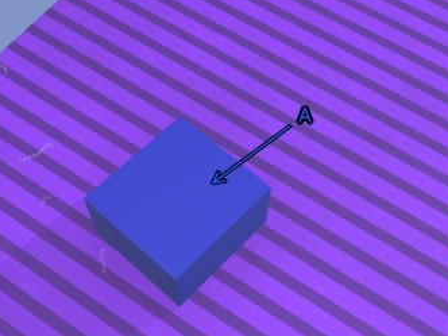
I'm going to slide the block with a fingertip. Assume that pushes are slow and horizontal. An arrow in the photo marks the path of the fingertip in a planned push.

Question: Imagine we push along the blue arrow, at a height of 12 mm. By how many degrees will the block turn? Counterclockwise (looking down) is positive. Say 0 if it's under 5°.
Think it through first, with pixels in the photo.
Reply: The push goes from (290, 126) to (212, 182).
In the photo, it goes mostly left.
The center of mass is at (179, 210).
The push's line passes through the center of mass.
Pushing left, through the center of mass, slides it with almost no turn.
Answer: 0
